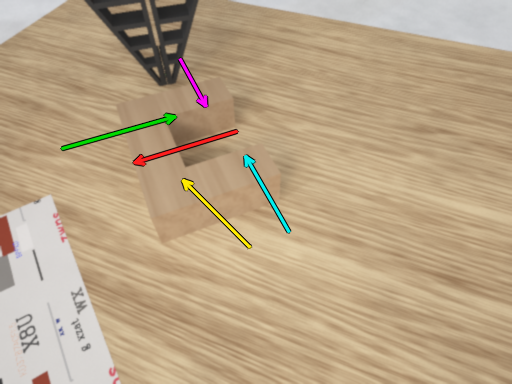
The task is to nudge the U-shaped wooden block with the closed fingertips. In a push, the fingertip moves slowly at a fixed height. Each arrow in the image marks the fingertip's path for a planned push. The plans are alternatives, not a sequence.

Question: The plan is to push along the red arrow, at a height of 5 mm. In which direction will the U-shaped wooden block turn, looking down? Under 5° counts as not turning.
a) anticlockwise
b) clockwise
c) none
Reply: a

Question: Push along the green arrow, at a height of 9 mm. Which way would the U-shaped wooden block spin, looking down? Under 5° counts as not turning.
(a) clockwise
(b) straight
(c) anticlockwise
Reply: a

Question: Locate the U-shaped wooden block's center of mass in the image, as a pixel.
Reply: (185, 153)

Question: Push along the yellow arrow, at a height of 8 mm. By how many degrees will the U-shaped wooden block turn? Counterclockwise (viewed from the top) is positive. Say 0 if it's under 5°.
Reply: -9

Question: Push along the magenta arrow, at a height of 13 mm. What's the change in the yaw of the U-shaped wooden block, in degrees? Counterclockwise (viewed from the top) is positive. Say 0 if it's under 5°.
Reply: -8
